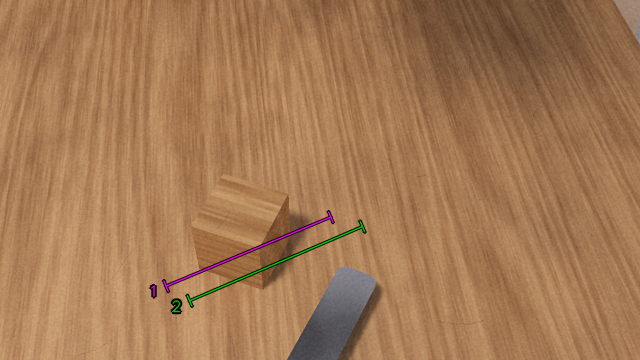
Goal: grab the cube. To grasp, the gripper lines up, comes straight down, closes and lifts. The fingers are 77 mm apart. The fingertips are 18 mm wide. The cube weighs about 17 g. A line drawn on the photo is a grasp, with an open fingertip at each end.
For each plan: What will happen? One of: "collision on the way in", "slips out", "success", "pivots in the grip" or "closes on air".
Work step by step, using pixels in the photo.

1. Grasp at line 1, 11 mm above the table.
Open fingertips: (166, 286) and (330, 217)
Way in: clear.
The fingers overlap it by 19 mm from their tips.
Width at the pads: 41 mm
Once gripped, the pads press on it about 15° from head-on.
Weight: about 17 g
Center of mass: (243, 231), 7 mm horizontally from the middle of where it's gripped
The pads can hold that.
Answer: success
